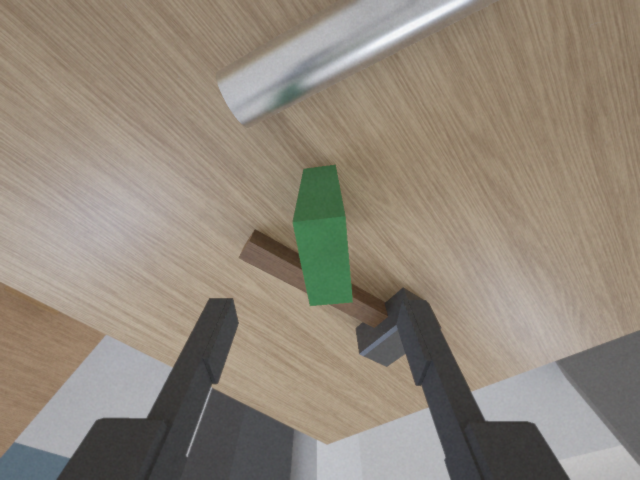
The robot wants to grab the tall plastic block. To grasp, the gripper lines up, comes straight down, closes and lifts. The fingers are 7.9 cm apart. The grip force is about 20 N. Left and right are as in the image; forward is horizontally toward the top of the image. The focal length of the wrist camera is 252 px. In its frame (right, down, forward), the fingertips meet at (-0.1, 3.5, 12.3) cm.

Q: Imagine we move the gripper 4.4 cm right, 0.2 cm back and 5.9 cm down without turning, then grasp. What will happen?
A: A finger hits the tall plastic block on the way in.

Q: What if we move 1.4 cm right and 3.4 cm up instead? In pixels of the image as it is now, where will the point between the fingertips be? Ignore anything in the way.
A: (355, 382)

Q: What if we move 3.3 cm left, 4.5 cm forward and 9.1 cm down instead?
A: (272, 166)

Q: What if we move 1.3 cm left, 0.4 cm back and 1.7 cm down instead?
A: (294, 293)

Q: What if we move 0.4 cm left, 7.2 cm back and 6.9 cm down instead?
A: (314, 309)
